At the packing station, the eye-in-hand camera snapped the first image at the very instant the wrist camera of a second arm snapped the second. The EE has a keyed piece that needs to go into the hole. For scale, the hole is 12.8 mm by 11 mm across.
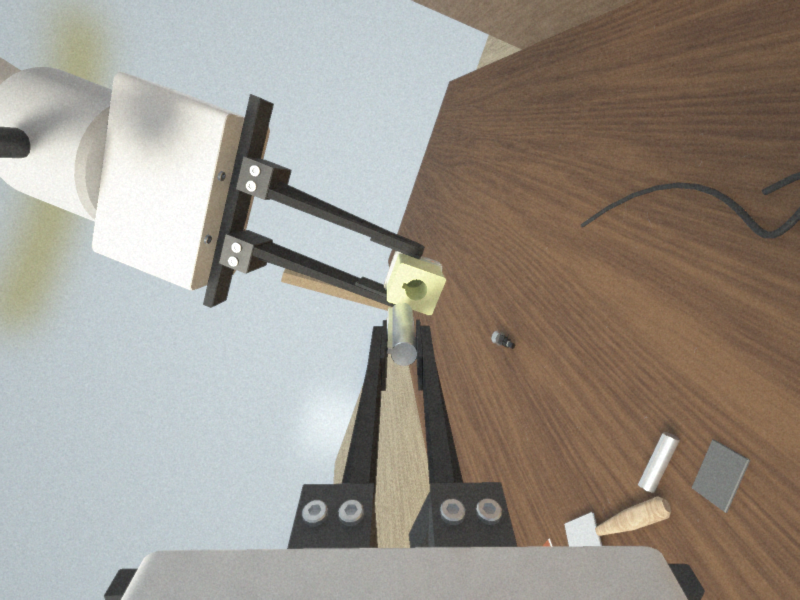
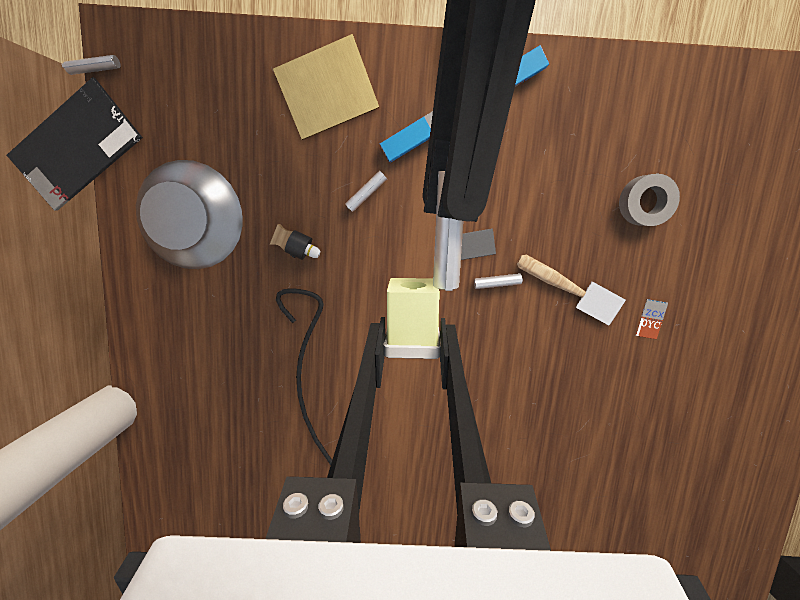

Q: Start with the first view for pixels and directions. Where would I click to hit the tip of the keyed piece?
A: (401, 312)
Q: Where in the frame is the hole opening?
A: (416, 289)
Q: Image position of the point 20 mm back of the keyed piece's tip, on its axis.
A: (402, 328)
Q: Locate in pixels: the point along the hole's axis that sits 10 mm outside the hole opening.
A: (417, 296)
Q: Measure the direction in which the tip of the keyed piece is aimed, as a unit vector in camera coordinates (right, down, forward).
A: [-0.02, -0.34, 0.94]
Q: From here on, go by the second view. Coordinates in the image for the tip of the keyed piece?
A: (445, 286)
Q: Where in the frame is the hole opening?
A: (413, 284)
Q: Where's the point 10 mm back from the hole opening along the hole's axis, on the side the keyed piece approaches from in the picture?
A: (413, 261)
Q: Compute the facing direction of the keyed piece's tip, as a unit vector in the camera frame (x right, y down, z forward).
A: [-0.02, 0.95, 0.30]
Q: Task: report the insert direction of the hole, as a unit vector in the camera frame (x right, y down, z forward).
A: [-0.01, 0.96, 0.29]
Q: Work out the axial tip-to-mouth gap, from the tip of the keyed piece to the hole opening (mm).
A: 0.3
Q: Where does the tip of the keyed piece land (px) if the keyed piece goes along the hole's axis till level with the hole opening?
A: (445, 287)
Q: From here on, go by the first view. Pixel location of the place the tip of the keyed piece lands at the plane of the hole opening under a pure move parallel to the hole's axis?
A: (401, 312)
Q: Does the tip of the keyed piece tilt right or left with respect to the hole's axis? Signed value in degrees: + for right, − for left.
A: +1
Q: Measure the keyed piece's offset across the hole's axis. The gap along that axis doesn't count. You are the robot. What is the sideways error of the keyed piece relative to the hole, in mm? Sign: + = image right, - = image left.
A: -8.9 mm
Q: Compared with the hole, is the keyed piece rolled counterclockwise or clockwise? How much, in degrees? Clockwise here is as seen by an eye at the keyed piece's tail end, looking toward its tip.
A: 7 deg counterclockwise
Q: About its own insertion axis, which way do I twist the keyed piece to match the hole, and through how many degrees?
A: Clockwise, through 7 degrees.
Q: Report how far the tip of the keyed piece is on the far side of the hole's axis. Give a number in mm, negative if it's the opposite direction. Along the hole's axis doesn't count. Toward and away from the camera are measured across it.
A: +10.5
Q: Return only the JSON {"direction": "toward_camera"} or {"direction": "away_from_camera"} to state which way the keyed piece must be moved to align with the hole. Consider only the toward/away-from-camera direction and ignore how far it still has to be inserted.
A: {"direction": "toward_camera"}
